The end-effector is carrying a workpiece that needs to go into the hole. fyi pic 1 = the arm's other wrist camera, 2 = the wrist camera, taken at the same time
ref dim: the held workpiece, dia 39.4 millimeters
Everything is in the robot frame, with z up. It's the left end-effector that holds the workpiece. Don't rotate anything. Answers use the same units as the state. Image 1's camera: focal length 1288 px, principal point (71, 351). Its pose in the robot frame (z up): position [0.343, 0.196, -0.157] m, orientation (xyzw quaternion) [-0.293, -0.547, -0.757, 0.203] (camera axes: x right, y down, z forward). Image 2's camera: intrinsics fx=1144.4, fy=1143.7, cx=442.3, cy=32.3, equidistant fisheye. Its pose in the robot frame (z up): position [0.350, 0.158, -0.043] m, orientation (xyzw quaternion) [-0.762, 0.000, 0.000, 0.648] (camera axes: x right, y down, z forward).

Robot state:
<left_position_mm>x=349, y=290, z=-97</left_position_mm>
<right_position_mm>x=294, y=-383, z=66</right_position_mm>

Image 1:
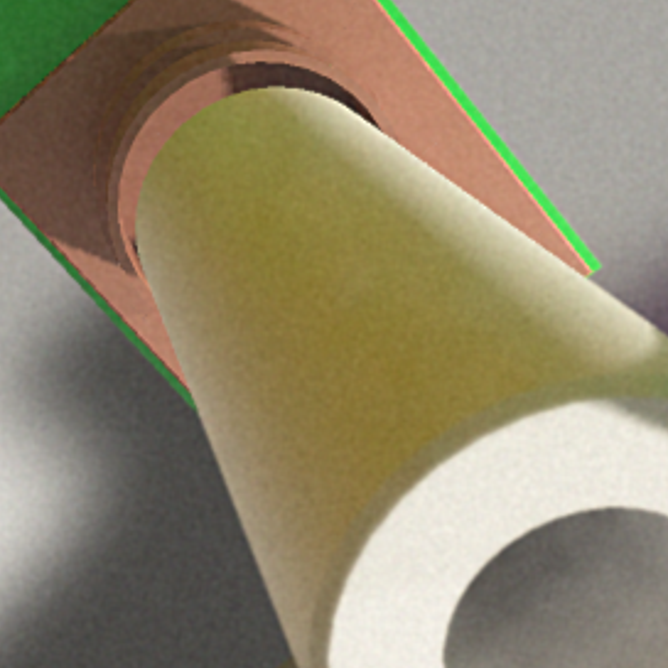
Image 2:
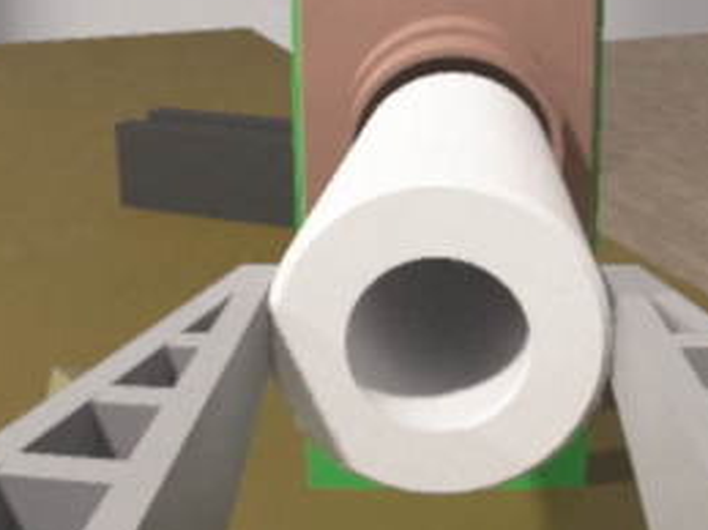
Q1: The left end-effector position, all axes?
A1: x=349, y=290, z=-97
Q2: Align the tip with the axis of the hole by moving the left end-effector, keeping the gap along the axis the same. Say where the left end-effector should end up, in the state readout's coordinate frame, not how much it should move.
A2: x=349, y=290, z=-97
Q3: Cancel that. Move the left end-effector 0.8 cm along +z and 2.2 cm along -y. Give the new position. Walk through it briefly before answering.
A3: Now at x=349, y=290, z=-97
Move by x=0, y=-22, z=8
x: 349 + 0 = 349
y: 290 - 22 = 268
z: -97 + 8 = -89
So: x=349, y=268, z=-89
